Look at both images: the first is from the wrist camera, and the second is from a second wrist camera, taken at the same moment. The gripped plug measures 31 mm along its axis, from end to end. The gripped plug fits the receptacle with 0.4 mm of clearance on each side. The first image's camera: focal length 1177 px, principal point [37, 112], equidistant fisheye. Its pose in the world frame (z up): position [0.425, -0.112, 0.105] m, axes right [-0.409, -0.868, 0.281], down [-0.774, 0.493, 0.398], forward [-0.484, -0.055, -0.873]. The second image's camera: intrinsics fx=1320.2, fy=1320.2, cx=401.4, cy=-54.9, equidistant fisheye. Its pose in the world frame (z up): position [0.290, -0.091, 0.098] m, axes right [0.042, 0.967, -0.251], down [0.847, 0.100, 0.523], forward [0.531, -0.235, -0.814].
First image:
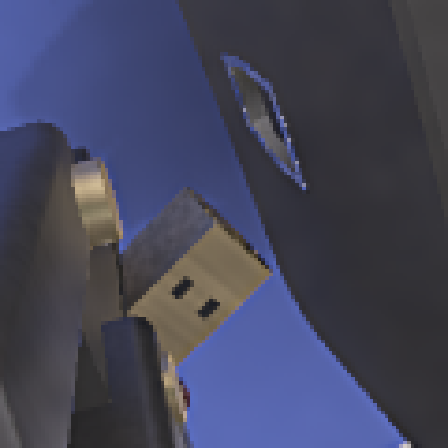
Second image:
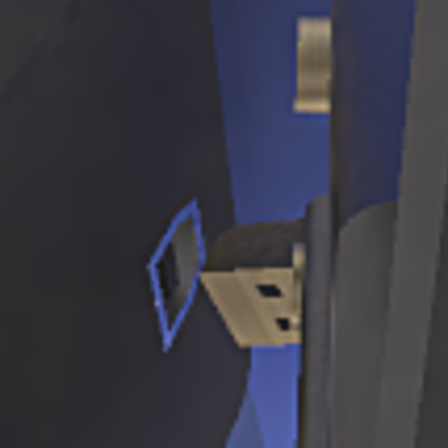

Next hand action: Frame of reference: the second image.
Swing the gripped plug's back end 13° down in the image and 16° away from the camera, pivoting on its tip. Turn it 2° counterclockwise, as seen from its back end. Shift the gripped plug 6.4 mm away from the camera. Then slide it straight in.
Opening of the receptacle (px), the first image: [261, 114]
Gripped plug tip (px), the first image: [226, 223]
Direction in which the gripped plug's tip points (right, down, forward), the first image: [0.69, -0.72, -0.10]
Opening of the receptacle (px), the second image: [179, 268]
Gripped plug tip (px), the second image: [233, 279]
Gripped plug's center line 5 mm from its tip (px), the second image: [286, 276]
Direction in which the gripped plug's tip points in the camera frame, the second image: [-0.90, 0.18, 0.40]
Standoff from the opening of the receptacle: 7.0 mm
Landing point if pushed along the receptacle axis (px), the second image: [153, 262]
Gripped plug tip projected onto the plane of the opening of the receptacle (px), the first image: [300, 182]
